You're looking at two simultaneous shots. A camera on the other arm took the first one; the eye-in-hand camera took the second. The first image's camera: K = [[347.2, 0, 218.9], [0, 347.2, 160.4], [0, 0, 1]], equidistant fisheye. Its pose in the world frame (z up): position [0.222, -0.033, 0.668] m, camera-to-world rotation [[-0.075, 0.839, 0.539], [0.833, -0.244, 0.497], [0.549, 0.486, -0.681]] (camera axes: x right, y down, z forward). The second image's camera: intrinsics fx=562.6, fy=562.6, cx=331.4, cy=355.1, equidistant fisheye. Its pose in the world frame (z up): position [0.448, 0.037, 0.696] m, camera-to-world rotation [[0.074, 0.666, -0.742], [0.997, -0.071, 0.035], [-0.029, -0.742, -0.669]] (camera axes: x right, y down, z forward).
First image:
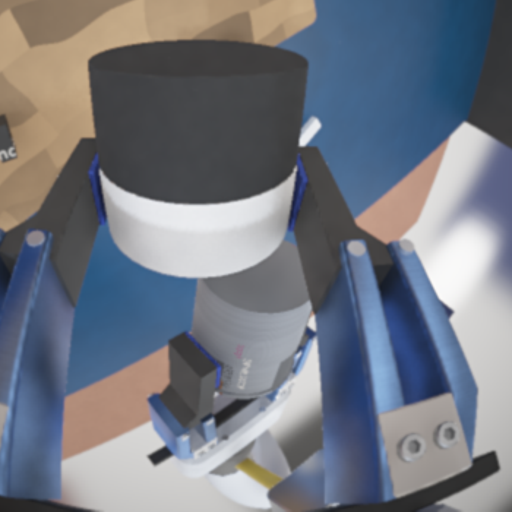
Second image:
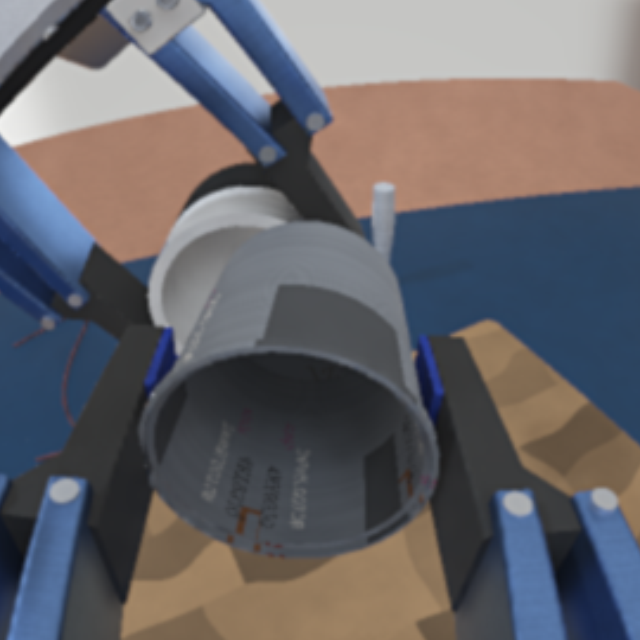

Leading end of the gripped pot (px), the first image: (260, 268)
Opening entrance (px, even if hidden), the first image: (198, 213)
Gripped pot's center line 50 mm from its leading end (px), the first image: (243, 342)
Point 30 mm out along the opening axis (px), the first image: (198, 272)
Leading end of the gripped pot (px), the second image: (308, 307)
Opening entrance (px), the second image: (244, 304)
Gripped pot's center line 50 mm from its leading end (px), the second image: (290, 438)
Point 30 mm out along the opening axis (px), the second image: (236, 359)
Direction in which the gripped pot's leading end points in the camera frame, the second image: [0.04, -0.57, 0.82]
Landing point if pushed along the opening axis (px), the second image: (306, 262)
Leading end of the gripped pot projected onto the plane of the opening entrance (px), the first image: (267, 213)
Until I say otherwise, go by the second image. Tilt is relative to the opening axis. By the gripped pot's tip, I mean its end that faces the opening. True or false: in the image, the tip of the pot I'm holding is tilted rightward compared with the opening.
True
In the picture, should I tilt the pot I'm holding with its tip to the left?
Yes
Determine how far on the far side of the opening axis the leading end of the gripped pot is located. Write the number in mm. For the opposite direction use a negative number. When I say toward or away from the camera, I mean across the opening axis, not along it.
-16.4
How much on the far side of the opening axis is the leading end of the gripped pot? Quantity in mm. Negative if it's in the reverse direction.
-16.4
